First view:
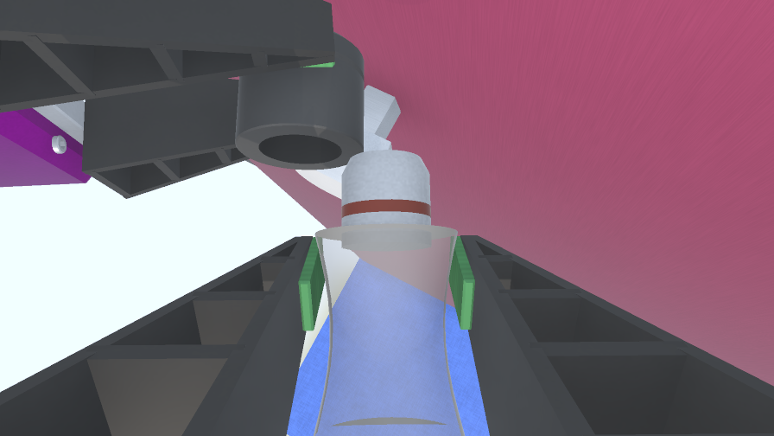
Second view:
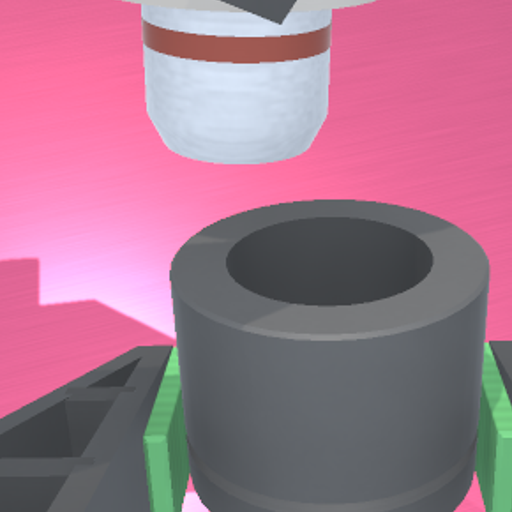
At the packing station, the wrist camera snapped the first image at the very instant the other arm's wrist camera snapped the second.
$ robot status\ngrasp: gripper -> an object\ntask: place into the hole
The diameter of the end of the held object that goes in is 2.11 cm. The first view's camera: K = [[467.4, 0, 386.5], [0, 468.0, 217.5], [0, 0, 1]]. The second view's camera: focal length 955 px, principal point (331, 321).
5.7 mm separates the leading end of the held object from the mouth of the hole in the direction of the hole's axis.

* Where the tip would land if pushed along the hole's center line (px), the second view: (240, 185)
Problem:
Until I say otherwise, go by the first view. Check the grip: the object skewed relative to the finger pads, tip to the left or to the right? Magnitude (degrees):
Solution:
0 degrees
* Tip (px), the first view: (385, 160)
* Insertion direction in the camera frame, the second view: [0.01, 0.87, 0.49]
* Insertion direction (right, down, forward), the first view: [-0.01, -0.98, 0.22]
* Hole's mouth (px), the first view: (300, 150)
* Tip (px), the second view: (238, 140)
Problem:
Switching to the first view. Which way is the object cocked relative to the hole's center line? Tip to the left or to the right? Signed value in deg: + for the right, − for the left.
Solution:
-1
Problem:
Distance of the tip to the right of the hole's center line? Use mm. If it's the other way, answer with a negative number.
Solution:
21
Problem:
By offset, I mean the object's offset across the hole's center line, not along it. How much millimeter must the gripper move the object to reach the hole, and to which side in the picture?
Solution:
21 mm to the left
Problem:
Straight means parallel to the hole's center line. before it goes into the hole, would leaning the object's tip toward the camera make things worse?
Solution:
yes
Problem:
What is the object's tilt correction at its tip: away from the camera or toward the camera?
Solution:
The tip needs 3° away from the camera.
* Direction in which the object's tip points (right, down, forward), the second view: [-0.04, 0.88, 0.47]
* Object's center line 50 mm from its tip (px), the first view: (388, 376)
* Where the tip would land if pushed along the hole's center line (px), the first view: (385, 138)
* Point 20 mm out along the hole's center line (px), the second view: (326, 62)
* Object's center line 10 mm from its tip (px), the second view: (237, 55)
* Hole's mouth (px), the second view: (329, 257)
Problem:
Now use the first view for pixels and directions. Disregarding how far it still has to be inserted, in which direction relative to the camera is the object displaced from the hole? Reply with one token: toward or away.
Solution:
toward
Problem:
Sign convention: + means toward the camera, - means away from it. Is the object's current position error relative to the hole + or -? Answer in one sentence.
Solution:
The error is +.
